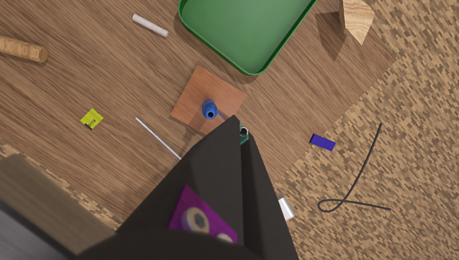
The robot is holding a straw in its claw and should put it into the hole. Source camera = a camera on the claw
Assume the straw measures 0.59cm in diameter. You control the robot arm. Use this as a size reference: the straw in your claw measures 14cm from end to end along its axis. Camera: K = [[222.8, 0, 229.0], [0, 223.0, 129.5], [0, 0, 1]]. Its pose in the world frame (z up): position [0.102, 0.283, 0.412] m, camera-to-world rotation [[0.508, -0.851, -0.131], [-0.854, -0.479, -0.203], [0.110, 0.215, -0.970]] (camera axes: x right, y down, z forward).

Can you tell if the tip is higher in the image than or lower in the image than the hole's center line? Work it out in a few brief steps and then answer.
Tip at (218, 111), hole at (210, 114)
Gap along the axis ≈ 2.4 mm
Pushed straight in, it lands at (218, 111)
Its miss has a component of 3.5 px toward the top of the picture
Scale that way ≈ 0.8 px/mm
Offset = 3.5 / 0.8 = 4.4 mm
=> higher

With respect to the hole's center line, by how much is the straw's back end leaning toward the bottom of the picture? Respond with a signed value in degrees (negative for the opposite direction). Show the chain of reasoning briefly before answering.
Tip at (218, 111)
50 mm back along its center line: (223, 115)
If it were straight, that would be at (221, 117)
The difference has a component of 2.0 px toward the top of the picture
At about 0.97 px/mm, that's 2.0 / 0.97 = 2.1 mm
Its back end leans asin(2.1 / 50) = 2° that way, so its tip points toward the bottom of the picture
=> -2

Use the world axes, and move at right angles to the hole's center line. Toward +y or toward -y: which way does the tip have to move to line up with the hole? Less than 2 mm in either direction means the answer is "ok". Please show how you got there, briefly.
Move to the right ≈ -9.6 mm, along [0.51, -0.86, 0.00]
Move toward the bottom of the picture ≈ 4.4 mm, along [-0.86, -0.51, 0.00]
y: -9.6 × -0.86 + 4.4 × -0.51 = 6.0 mm
=> +y

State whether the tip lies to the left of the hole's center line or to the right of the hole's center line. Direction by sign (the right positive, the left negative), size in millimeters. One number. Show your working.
Tip at (218, 111), hole at (210, 114)
Gap along the axis ≈ 2.4 mm
Pushed straight in, it lands at (218, 111)
Its miss has a component of 7.7 px to the right
Scale that way ≈ 0.8 px/mm
Offset = 7.7 / 0.8 = 9.6 mm
=> +9.6

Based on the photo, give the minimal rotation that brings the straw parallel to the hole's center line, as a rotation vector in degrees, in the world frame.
[-1, -4, 0]

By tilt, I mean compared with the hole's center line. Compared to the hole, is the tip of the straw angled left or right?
Left.

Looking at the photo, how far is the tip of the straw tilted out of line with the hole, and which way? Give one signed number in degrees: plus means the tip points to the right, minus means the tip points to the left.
-3°

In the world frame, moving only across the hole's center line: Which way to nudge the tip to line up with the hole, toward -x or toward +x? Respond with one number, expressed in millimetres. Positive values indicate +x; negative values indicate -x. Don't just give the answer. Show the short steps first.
Move to the right ≈ -9.6 mm, along [0.51, -0.86, 0.00]
Move toward the bottom of the picture ≈ 4.4 mm, along [-0.86, -0.51, 0.00]
x: -9.6 × 0.51 + 4.4 × -0.86 = -8.7 mm
=> -8.7

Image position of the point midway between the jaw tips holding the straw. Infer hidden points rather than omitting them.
(239, 128)

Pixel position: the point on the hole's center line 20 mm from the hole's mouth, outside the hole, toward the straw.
(211, 117)

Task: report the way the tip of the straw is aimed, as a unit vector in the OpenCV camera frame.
[-0.16, -0.17, 0.97]

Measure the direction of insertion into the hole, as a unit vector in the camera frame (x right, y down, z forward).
[-0.11, -0.22, 0.97]

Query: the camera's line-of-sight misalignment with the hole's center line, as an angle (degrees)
9 degrees

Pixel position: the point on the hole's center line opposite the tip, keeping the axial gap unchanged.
(210, 115)
